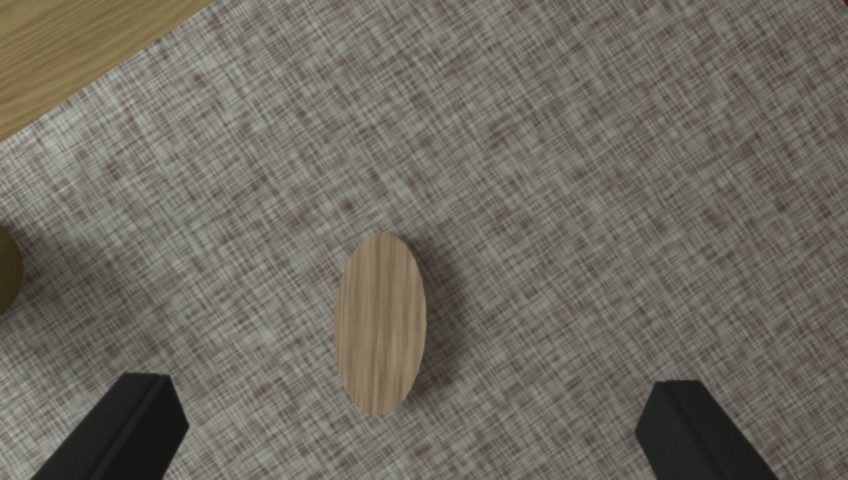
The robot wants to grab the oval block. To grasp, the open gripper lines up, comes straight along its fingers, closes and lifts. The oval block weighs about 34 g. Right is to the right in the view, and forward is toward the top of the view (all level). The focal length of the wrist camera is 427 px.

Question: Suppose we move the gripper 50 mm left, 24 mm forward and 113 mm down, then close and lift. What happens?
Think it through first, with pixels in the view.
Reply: Open fingertips: (205, 257) and (409, 260)
Their height above the table: 14 mm
Way in: a finger hits the oval block at (423, 290).
Answer: A finger hits the oval block on the way in.
